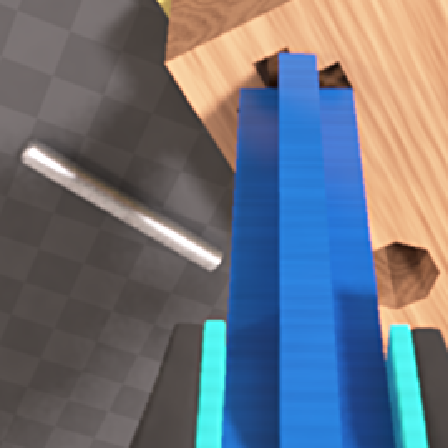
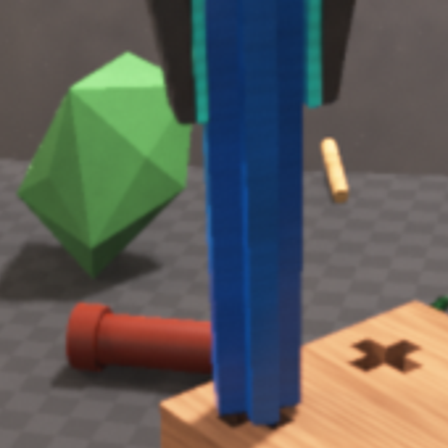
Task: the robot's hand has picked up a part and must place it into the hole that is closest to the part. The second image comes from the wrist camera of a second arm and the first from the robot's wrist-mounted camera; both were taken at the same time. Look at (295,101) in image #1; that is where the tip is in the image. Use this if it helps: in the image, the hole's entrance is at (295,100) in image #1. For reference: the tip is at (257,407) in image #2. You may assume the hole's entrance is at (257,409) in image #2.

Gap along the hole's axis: 0.5 mm

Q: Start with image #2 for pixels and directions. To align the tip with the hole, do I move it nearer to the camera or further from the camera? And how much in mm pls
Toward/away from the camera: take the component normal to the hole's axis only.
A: Nearer, 0.1 mm
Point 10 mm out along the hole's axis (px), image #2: (258,370)
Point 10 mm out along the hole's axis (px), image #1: (298,131)
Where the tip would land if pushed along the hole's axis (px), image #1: (295,100)

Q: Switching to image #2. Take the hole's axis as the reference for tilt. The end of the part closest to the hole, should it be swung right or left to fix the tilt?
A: It should be swung left.

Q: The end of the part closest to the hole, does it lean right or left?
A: It leans right.

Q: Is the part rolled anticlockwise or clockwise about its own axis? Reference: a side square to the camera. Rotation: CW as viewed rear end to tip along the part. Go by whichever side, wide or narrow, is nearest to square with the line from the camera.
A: Anticlockwise
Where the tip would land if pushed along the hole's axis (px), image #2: (257,408)
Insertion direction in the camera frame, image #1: [0.00, -0.62, 0.79]
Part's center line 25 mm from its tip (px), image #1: (298,181)

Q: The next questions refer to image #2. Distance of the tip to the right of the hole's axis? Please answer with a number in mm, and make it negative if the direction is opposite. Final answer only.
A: 0.0

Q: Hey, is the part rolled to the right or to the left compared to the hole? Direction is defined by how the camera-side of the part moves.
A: Left
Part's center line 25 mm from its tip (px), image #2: (255,307)

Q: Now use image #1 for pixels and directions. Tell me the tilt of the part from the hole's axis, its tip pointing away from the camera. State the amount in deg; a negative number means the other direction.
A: 1
